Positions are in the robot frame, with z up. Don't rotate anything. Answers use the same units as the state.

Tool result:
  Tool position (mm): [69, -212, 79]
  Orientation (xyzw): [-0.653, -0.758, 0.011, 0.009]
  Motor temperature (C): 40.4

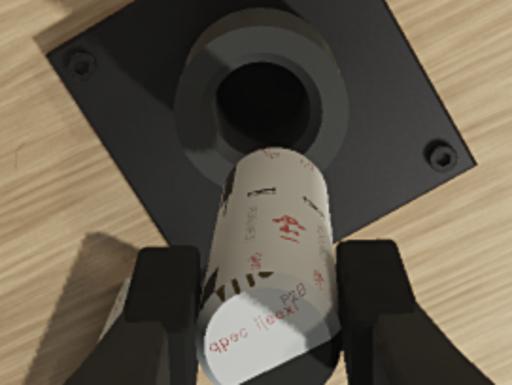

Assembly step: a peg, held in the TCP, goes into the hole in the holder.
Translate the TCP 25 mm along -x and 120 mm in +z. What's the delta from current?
[-25, 0, 120]
